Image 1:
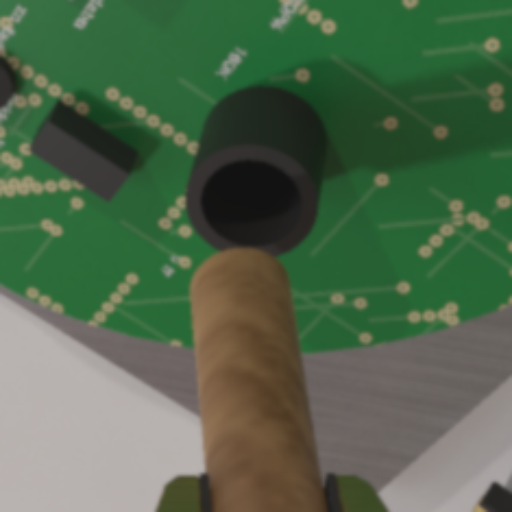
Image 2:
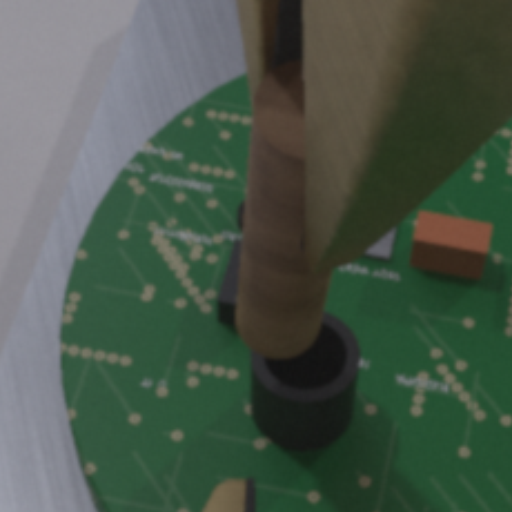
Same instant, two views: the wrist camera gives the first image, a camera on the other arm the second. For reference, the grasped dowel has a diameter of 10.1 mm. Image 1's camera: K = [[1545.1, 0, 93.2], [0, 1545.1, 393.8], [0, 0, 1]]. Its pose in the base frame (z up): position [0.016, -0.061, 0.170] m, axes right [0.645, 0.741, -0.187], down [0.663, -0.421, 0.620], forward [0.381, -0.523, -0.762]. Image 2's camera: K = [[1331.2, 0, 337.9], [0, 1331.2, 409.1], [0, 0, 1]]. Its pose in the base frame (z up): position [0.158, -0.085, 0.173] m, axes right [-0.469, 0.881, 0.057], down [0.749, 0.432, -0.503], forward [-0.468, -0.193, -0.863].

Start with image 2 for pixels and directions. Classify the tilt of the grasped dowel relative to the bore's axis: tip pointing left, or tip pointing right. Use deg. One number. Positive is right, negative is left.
-3
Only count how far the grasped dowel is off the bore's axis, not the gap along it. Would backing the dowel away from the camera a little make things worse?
No
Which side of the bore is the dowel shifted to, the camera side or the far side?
The camera side, 1.7 mm.
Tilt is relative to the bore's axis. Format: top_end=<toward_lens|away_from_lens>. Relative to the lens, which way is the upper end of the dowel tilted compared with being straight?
top_end=toward_lens
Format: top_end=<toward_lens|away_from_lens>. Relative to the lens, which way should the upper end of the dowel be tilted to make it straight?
top_end=away_from_lens
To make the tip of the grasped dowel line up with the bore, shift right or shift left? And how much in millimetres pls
Right, 3.6 mm
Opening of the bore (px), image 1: [251, 204]
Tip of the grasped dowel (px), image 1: [240, 288]
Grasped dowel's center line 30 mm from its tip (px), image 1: [265, 493]
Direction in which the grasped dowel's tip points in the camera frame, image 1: [0.00, -0.65, 0.76]
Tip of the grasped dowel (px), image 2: [278, 319]
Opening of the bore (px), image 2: [305, 353]
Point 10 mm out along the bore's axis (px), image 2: [308, 309]
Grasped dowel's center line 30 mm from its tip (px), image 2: [297, 198]
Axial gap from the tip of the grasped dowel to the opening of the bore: 10.0 mm
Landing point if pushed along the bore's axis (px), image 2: [276, 363]
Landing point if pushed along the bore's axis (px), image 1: [250, 235]
